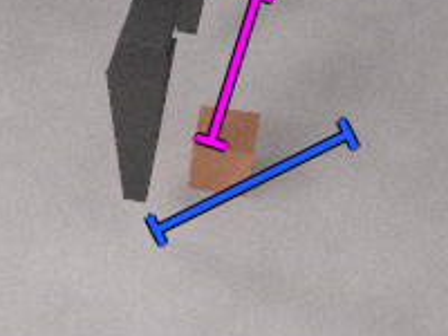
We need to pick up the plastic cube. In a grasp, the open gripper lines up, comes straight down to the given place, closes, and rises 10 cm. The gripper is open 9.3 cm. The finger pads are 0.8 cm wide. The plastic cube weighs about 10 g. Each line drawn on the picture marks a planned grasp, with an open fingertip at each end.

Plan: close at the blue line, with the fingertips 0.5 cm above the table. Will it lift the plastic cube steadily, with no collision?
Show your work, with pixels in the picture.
Open fingertips: [156, 230] and [348, 134]
Way in: clear.
The fingers overlap it by 1.8 cm from their tips.
They meet a corner or a slope.
That's too steep for friction to hold.
Answer: No.
